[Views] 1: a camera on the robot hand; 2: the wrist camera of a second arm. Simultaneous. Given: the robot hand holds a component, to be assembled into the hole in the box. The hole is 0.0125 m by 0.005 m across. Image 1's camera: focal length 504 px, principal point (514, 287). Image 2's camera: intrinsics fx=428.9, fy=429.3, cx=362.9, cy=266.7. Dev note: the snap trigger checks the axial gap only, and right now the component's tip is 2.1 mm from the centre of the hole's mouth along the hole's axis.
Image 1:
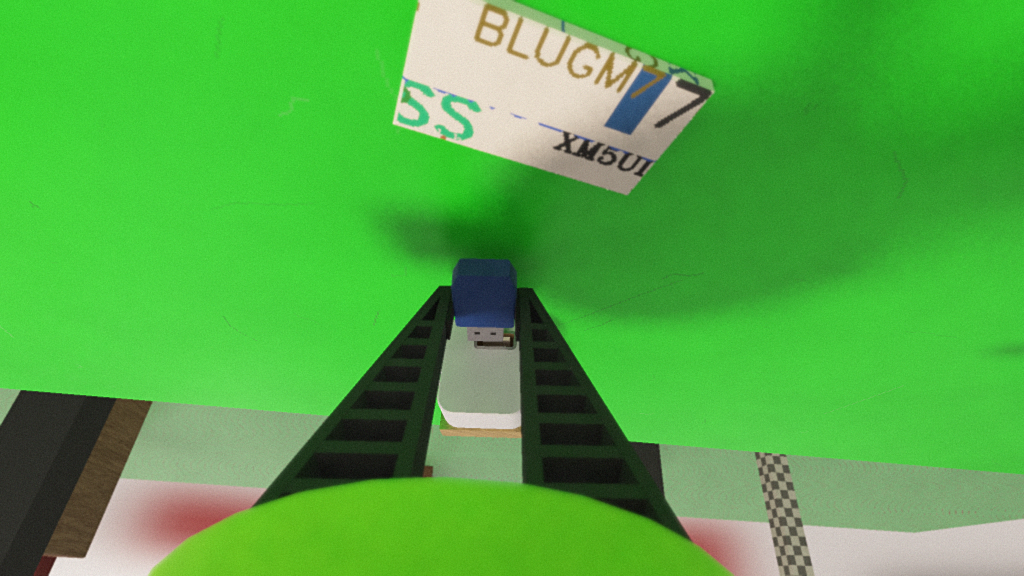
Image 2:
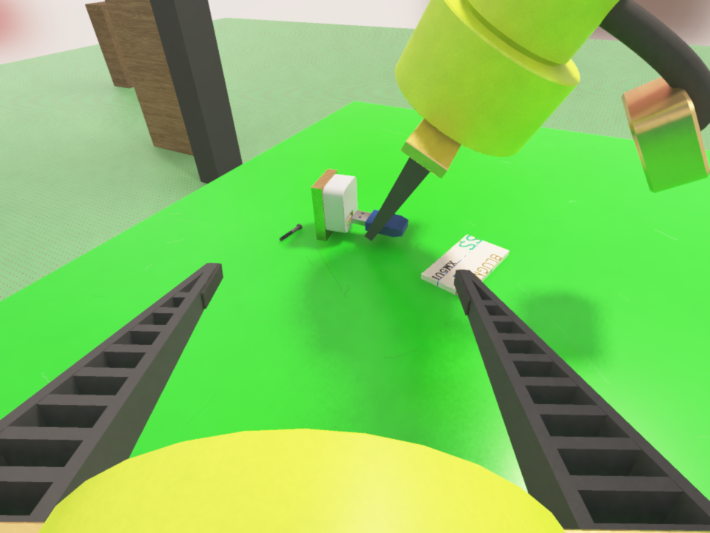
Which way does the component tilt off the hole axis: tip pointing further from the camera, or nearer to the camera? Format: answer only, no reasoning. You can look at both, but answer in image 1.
Nearer
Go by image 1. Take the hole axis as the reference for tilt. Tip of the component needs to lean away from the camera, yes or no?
Yes
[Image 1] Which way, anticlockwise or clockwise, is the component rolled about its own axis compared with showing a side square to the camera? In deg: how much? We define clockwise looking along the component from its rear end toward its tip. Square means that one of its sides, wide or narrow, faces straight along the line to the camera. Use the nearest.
3° clockwise
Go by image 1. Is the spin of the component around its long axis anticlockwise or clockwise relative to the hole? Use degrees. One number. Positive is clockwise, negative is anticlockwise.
-2
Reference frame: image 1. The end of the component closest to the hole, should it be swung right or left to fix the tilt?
It should be swung right.
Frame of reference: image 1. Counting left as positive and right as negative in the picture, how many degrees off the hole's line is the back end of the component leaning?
-4°
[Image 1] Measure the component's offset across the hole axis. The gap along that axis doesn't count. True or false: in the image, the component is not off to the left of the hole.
False
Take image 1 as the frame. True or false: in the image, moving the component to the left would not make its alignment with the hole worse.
False
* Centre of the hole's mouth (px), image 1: (495, 339)
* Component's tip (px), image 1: (485, 335)
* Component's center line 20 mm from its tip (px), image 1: (485, 304)
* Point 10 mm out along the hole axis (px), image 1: (493, 326)
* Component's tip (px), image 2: (354, 216)
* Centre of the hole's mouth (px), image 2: (349, 217)
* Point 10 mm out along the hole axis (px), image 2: (363, 219)
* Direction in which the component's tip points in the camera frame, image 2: [-0.93, -0.24, 0.29]
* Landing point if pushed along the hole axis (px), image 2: (351, 215)
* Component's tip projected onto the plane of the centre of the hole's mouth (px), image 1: (486, 338)
